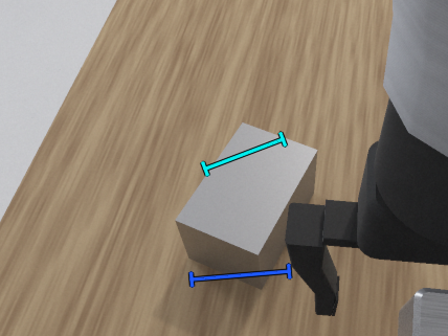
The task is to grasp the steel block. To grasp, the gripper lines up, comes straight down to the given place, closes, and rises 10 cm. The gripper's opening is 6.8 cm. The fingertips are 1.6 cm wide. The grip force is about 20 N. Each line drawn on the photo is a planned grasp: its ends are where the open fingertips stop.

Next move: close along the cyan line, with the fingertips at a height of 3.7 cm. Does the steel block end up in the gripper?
No
